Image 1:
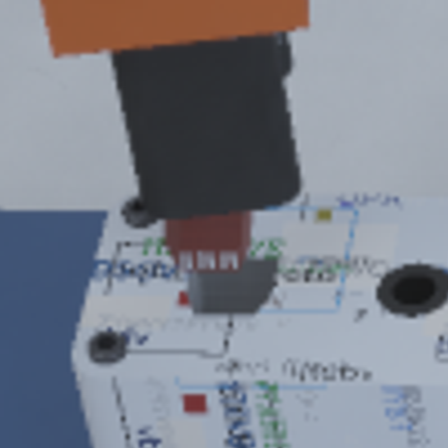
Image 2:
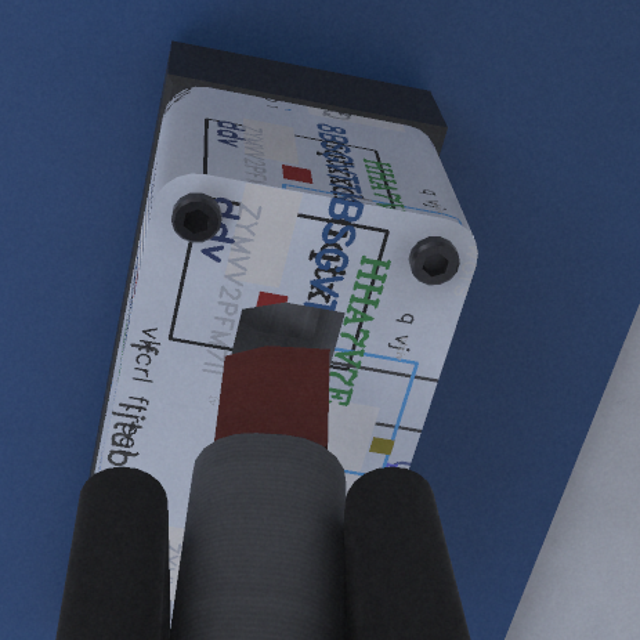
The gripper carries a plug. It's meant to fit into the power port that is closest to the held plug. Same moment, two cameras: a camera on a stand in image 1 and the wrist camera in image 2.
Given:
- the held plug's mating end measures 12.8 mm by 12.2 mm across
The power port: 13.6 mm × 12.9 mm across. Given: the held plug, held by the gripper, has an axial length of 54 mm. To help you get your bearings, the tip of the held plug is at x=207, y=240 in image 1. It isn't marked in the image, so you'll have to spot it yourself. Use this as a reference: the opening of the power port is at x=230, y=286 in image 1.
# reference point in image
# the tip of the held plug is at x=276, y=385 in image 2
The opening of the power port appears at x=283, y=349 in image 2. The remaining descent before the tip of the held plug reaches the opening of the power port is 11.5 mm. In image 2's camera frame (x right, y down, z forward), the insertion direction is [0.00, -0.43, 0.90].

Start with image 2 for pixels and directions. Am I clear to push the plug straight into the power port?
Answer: Not yet. Swing the plug's rear end 6° to the right and 10° toward the viewer, pivoting on its leading end. Turn it 11° clockwise, as seen from its rear end. Shift the plug 1.3 mm to the right and 2.1 mm away from the viewer. Then guide it straight in.
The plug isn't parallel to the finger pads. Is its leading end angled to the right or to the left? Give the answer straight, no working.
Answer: right
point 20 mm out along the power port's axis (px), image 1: x=212, y=191
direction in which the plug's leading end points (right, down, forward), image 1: [-0.16, 0.62, 0.77]
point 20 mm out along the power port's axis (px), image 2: x=292, y=441
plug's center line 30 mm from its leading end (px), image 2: x=260, y=596
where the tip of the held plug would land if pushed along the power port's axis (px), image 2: x=272, y=335
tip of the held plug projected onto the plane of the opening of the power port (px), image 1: x=217, y=294
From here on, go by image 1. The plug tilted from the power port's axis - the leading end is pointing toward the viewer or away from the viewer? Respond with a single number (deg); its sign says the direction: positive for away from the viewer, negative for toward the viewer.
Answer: 6
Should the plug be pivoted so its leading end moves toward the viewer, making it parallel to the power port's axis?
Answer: yes
